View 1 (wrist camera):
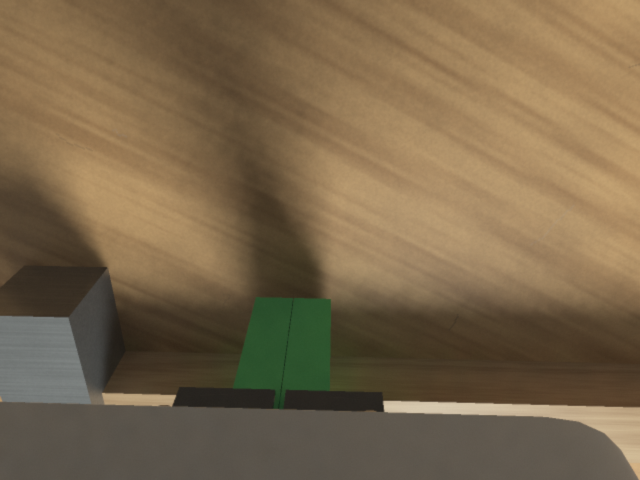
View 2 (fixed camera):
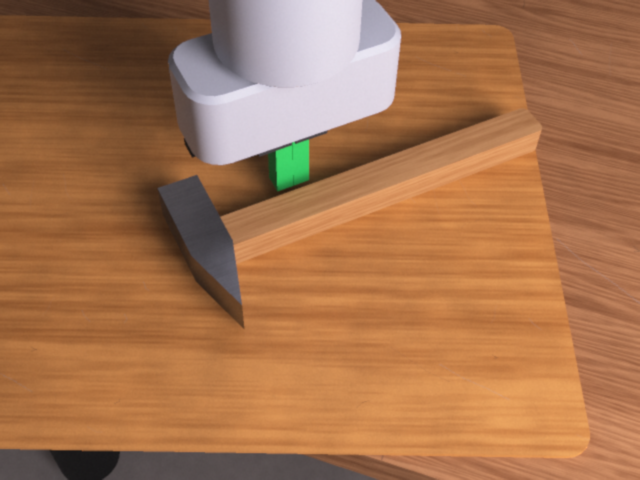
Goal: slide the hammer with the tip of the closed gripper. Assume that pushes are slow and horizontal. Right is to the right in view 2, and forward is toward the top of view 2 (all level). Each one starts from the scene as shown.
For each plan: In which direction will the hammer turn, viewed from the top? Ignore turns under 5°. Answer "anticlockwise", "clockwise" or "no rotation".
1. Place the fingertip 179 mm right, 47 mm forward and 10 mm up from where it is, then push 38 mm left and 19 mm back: no rotation
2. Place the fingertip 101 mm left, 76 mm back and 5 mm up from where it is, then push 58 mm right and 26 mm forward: no rotation
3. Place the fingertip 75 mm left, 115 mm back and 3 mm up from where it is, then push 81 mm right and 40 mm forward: anticlockwise
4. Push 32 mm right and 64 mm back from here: clockwise
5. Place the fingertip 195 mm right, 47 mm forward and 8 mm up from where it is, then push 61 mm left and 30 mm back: no rotation
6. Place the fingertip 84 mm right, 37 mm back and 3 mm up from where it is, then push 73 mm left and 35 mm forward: anticlockwise
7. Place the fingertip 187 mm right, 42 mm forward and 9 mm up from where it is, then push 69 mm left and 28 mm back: no rotation
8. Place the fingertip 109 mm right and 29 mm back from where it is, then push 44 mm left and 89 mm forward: anticlockwise
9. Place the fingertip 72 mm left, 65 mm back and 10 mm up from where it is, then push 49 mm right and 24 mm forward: no rotation
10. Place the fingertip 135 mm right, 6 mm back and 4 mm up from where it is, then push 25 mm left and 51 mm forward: anticlockwise
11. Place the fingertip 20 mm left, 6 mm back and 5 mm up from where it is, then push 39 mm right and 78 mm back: clockwise
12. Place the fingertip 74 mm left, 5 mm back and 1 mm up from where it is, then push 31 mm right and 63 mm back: anticlockwise
